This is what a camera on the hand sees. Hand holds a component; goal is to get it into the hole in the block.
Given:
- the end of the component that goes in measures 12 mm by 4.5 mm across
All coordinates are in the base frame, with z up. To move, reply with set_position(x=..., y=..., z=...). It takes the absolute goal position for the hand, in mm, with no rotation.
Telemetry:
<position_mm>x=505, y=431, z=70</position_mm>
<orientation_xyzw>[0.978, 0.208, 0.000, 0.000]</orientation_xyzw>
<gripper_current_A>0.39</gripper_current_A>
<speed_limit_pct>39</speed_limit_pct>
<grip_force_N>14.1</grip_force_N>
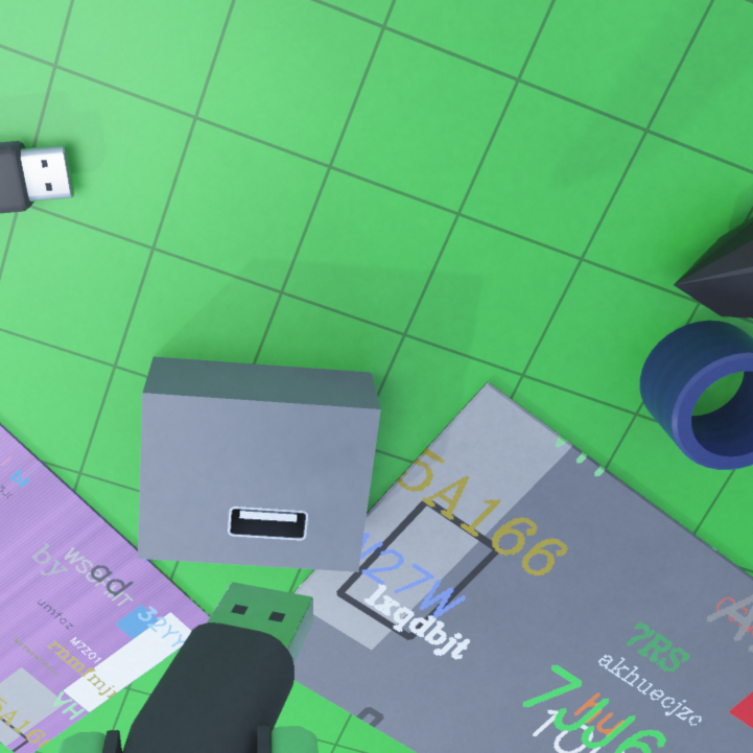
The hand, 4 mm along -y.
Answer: set_position(x=505, y=427, z=70)
